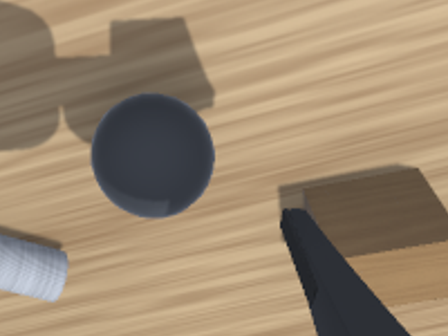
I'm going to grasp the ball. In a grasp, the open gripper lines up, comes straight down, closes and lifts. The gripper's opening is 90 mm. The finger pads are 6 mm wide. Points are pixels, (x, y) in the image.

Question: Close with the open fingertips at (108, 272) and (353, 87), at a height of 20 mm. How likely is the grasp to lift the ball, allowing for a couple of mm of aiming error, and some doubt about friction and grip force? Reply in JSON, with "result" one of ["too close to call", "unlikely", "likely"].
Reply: {"result": "unlikely"}
